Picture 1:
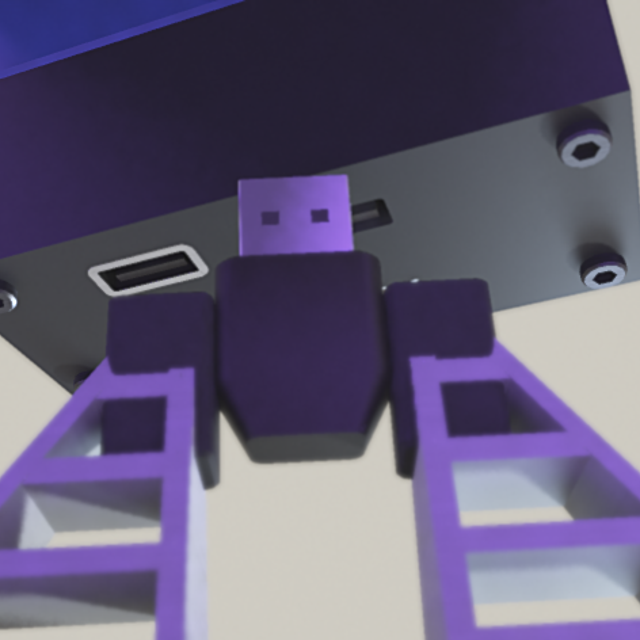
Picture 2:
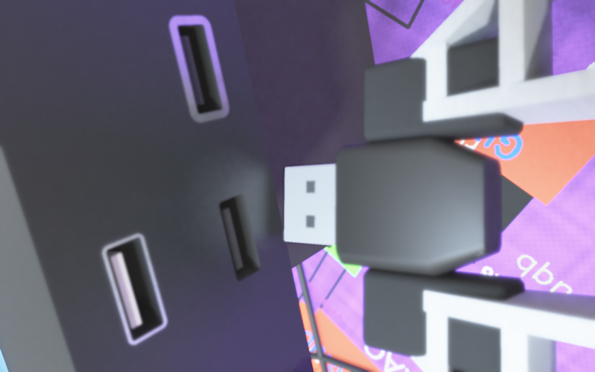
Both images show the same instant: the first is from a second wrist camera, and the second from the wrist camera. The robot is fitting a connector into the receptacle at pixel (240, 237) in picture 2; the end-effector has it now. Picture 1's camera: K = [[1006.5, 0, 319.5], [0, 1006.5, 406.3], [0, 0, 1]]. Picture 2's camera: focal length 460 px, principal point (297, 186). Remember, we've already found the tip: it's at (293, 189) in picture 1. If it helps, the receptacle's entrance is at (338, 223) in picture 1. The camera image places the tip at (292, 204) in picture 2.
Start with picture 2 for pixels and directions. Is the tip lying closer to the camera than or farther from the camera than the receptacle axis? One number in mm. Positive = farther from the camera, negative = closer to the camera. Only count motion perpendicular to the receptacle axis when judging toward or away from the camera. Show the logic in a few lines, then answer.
Picture 2: tip at (292, 204), receptacle at (240, 237)
Picture 1: tip at (293, 189), receptacle at (338, 223)
Let g be the gap along the axis, d the offset away from picture 2's camera, and s the offset downward in picture 2
s ≈ -5.6 mm
In picture 2 it looks 8.0 mm out along the axis: 0.66 g + 0.75 d + 0.04 s = 8.0
In picture 1 it looks -4.1 mm out along the axis: 0.79 g - 0.61 d + 0.06 s = -4.1
Solving: g = 2.2 mm, d = 9.0 mm
=> 9.0

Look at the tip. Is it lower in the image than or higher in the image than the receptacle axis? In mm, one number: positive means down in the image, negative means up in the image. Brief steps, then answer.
Tip at (292, 204), receptacle at (240, 237)
Gap along the axis ≈ 2.3 mm
Pushed straight in, it lands at (282, 203)
Its miss has a component of 35.2 px up in the image
Scale that way ≈ 6.26 px/mm
Offset = 35.2 / 6.26 = 5.6 mm
=> -5.6

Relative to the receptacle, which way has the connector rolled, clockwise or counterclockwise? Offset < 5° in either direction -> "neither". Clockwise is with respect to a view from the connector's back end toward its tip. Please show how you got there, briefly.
Across its tip, its midline runs from (292, 240) to (293, 167)
Matched to the receptacle, that would run from (300, 238) to (285, 168)
So it's rolled about 18° clockwise
=> Clockwise
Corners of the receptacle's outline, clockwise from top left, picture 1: (281, 223), (383, 197), (394, 223), (296, 247)
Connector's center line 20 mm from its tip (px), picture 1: (301, 342)
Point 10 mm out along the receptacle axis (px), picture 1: (343, 292)
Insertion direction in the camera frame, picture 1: [-0.05, -0.88, 0.47]
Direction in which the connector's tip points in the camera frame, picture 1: [-0.05, -0.88, 0.47]
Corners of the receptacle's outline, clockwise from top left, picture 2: (218, 202), (243, 192), (261, 268), (237, 282)
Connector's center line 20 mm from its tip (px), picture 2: (401, 205)
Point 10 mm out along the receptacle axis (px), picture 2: (288, 241)
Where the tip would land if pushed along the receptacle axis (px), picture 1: (292, 173)

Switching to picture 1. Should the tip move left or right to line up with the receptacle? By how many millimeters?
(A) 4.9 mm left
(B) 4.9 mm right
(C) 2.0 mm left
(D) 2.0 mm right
B

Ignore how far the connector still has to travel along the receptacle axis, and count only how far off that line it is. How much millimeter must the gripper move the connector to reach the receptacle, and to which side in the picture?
4.9 mm to the right
